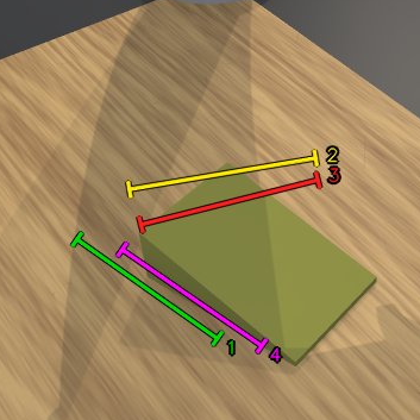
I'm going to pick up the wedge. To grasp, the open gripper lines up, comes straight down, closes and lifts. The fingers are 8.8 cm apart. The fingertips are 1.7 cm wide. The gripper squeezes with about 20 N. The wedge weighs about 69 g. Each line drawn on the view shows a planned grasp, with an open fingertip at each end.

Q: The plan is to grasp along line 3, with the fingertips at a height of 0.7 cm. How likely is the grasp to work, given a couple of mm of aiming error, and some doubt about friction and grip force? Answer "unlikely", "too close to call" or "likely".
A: unlikely
